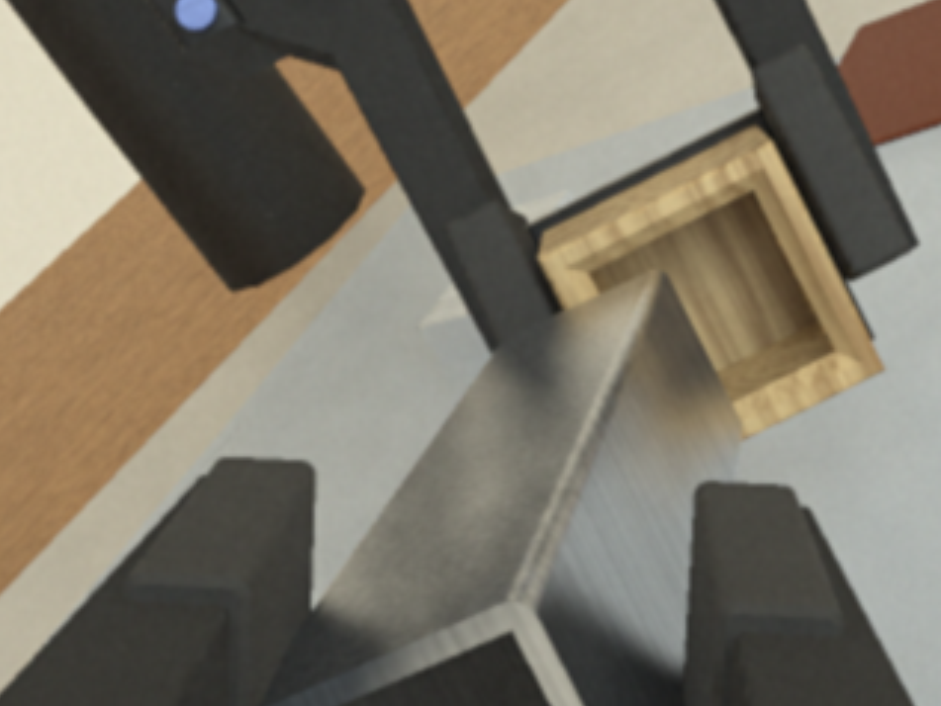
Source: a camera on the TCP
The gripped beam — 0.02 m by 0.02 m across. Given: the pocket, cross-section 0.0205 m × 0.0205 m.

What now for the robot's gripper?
Tilt the gripped beam's tail end 7 deg right and 2 deg up in the image, pivoting on its tip. Shift the gripped beam 0.0104 m right and 0.0058 m up in the image. Then push it straight in.

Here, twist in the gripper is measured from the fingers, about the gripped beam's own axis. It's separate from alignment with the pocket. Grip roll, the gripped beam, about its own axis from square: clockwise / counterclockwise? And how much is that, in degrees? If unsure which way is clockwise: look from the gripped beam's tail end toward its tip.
Counterclockwise, 30 deg

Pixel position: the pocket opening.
(713, 315)

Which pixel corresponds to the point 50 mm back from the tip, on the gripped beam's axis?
(554, 551)

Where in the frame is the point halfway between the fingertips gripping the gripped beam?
(498, 634)

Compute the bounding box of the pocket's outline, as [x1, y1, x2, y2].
[587, 191, 837, 437]

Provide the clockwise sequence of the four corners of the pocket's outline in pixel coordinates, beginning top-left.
(587, 275), (755, 191), (837, 355), (671, 437)

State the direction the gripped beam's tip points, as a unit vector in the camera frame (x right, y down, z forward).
[0.11, -0.17, 0.98]

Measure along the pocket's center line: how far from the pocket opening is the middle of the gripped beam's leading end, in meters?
Unclear when looking along the axis: roughly 0.0030 to 0.0250 m. A look from the side would help.

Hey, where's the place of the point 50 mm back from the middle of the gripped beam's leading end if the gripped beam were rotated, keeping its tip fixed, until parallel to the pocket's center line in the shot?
(628, 530)

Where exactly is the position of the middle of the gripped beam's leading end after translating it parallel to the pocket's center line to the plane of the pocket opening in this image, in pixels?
(618, 367)

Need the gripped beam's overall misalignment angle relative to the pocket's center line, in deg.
7 deg
